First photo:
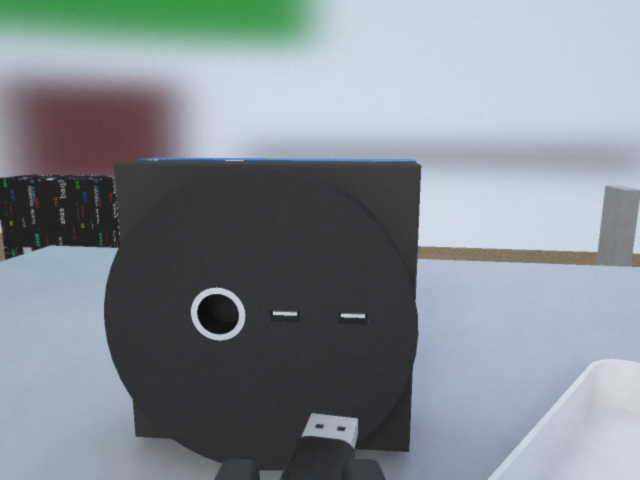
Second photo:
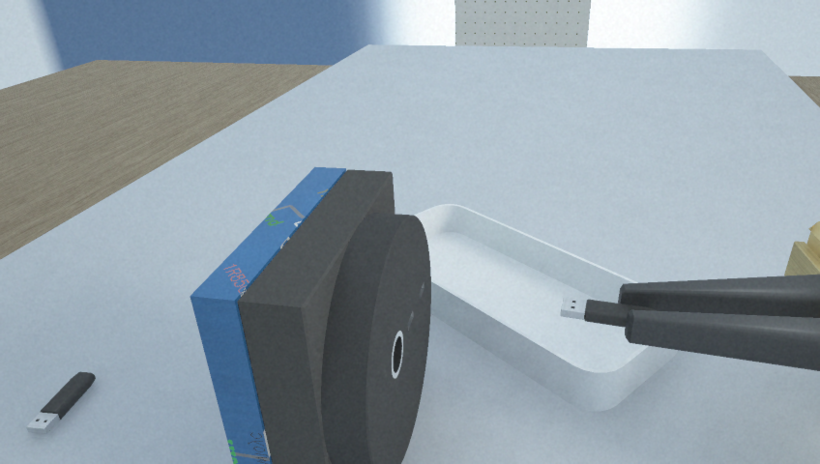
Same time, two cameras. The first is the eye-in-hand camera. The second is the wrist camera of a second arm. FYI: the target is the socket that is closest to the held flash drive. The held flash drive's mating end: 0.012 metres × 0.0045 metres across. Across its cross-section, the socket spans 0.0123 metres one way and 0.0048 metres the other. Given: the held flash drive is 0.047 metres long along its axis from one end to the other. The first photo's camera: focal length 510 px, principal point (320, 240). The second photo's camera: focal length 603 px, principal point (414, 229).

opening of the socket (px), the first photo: (352, 318)
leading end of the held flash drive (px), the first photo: (334, 423)
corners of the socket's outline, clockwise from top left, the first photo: (337, 312), (368, 313), (368, 325), (337, 323)
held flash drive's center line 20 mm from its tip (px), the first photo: (317, 473)
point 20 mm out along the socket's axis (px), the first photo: (351, 338)
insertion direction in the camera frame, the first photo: [0.09, -0.20, 0.98]
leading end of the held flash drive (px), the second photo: (561, 306)
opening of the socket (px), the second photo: (421, 291)
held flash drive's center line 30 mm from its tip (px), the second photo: (622, 315)
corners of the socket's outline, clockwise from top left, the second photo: (423, 281), (424, 288), (419, 300), (419, 293)
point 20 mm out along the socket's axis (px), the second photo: (457, 294)
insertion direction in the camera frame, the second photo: [-0.97, -0.07, 0.21]
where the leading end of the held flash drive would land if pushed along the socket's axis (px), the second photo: (420, 293)
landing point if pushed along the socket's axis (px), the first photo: (346, 318)
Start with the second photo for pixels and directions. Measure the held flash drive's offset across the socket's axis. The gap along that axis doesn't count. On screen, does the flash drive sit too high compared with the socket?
No
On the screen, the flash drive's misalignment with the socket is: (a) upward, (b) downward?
(b) downward
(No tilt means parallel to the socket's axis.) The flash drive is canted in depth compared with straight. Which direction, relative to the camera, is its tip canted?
Away from the camera
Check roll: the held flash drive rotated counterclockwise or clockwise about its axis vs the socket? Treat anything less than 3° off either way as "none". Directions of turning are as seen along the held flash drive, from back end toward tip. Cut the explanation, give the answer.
none
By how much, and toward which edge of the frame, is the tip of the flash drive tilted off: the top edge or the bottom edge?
3° toward the top edge
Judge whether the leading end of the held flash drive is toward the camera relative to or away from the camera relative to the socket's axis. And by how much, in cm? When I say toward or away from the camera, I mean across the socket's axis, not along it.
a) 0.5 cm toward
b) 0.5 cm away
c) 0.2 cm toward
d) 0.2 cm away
c
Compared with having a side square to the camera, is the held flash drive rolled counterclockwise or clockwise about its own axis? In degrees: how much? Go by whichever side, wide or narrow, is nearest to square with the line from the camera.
counterclockwise, 35°
